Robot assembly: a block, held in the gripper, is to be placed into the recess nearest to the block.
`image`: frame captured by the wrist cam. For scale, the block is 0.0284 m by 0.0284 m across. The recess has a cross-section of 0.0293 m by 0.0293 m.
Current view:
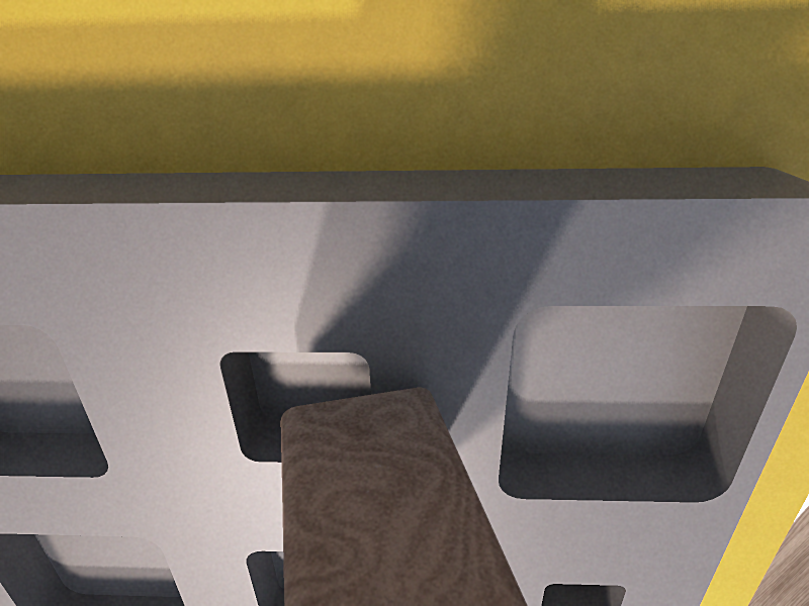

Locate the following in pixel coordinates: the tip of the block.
[361, 453]

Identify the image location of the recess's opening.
[301, 411]

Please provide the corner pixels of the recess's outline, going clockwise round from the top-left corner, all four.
[216, 351], [368, 352], [375, 463], [243, 461]

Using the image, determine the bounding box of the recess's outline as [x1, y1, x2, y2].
[216, 351, 375, 463]

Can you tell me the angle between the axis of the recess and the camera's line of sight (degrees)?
43°

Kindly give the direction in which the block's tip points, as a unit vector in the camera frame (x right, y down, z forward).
[-0.23, -0.46, 0.86]

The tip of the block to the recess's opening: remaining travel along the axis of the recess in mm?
6.7 mm

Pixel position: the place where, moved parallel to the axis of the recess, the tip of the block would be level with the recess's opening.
[365, 429]

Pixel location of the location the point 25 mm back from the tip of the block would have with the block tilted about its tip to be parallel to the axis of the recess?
[342, 576]

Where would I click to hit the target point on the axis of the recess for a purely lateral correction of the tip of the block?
[293, 434]

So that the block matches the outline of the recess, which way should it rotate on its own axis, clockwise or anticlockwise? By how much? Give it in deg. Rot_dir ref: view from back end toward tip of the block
Anticlockwise, 1°

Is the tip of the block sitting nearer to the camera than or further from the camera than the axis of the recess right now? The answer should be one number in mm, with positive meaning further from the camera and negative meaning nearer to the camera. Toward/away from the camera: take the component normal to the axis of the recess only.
1.0

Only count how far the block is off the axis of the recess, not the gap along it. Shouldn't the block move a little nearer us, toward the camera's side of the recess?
Yes

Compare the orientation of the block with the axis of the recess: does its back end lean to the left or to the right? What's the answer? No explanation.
Right

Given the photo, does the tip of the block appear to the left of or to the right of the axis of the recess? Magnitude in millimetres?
Right, 13.8 mm

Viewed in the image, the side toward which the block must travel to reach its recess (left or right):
Left

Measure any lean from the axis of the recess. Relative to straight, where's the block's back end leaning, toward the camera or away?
It's leaning toward the camera.

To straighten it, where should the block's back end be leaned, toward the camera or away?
It should be leaned away from the camera.

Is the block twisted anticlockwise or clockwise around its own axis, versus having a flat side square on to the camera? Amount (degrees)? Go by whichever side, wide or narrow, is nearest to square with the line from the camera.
Clockwise, 6°
